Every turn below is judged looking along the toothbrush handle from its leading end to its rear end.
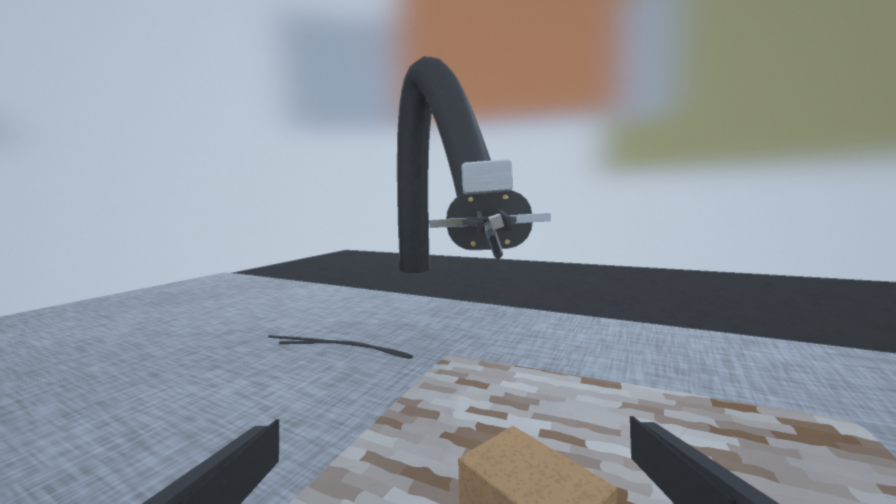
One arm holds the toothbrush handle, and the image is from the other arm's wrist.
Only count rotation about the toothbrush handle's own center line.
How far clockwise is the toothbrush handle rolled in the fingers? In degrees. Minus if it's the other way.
-16
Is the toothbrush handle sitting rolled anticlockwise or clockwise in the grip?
Anticlockwise
